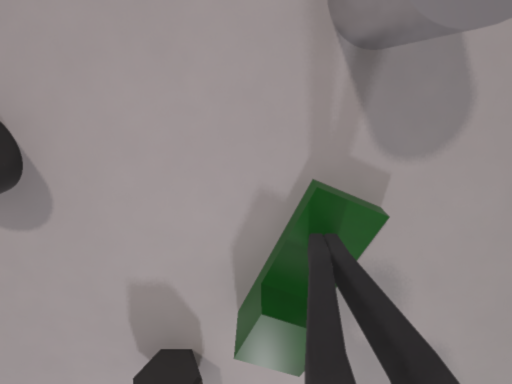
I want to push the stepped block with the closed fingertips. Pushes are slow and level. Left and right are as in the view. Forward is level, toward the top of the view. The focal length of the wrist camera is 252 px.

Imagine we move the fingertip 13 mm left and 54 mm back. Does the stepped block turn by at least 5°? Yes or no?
No

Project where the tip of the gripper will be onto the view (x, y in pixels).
[295, 306]
